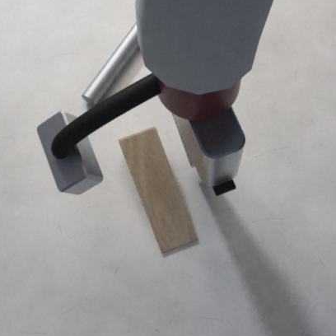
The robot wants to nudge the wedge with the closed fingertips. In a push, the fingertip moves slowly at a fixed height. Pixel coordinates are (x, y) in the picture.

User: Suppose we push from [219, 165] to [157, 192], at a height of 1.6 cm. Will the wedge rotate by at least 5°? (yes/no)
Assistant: yes
